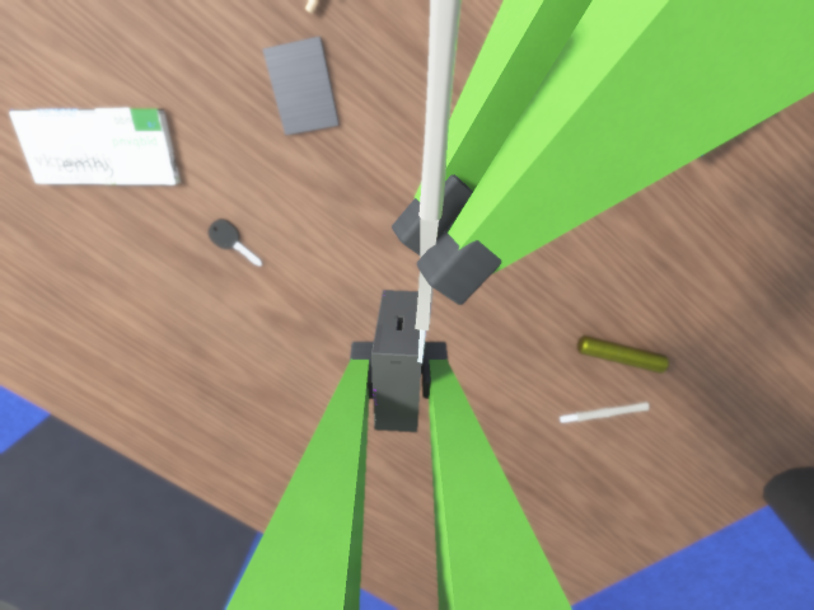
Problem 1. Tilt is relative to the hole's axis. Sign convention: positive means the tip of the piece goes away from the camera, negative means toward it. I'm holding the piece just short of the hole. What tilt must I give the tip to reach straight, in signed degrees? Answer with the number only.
-15
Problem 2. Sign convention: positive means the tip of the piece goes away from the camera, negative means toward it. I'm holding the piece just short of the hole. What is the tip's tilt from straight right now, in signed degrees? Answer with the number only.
15
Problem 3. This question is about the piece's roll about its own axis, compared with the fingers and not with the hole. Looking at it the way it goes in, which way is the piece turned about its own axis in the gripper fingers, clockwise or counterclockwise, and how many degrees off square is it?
26° clockwise
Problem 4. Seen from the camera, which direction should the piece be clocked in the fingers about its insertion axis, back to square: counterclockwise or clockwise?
counterclockwise
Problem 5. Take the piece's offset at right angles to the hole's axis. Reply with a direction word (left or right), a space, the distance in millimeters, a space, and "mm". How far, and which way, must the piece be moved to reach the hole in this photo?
left 6 mm
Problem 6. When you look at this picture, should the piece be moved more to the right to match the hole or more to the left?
left
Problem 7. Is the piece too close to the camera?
Yes.
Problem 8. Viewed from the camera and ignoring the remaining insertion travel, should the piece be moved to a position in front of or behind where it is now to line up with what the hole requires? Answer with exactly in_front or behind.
behind
